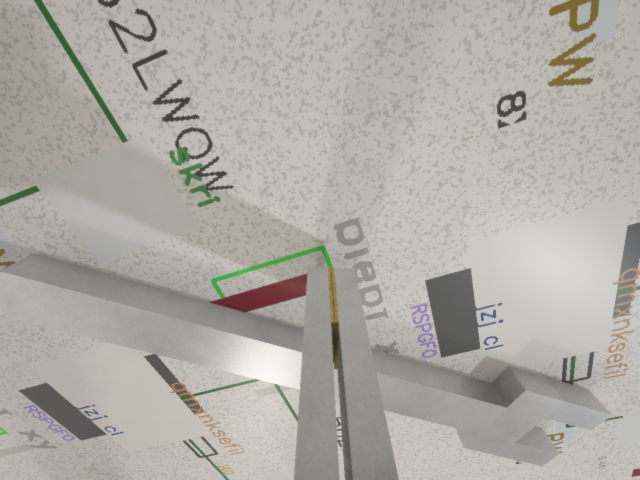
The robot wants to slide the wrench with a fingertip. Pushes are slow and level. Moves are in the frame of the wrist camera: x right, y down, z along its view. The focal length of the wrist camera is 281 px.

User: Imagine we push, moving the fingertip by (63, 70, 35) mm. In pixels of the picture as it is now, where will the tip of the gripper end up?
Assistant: (448, 410)

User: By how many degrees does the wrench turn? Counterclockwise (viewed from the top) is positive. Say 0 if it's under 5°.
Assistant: -8

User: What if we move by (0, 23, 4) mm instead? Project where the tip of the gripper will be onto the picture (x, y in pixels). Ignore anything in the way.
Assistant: (330, 342)

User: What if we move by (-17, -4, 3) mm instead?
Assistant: (288, 277)
